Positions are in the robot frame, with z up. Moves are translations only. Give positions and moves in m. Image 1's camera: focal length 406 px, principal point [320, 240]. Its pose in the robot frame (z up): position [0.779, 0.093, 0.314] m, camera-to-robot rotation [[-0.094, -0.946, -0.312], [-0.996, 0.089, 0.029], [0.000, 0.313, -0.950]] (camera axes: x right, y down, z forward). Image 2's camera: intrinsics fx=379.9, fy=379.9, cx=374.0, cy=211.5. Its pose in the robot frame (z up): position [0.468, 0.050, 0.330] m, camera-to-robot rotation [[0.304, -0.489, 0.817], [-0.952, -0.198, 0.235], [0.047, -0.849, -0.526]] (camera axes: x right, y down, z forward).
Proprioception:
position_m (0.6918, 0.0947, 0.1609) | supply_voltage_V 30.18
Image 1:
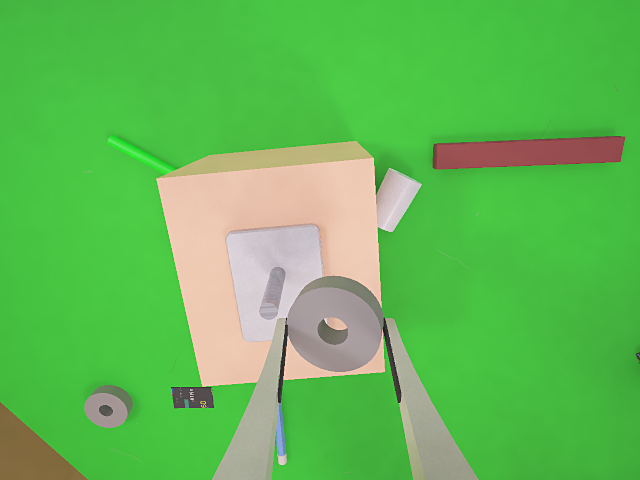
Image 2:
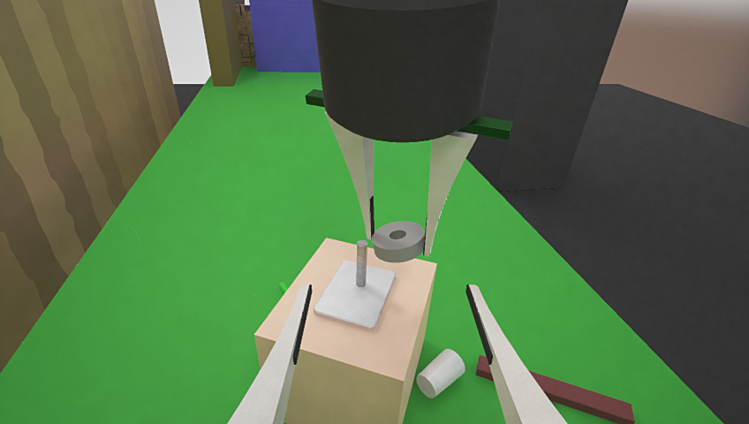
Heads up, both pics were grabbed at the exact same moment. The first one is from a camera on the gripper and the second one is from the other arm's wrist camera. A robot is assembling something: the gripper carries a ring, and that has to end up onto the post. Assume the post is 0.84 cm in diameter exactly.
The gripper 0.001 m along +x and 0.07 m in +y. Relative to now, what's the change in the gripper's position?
(0.0010, 0.0700, 0.0000)
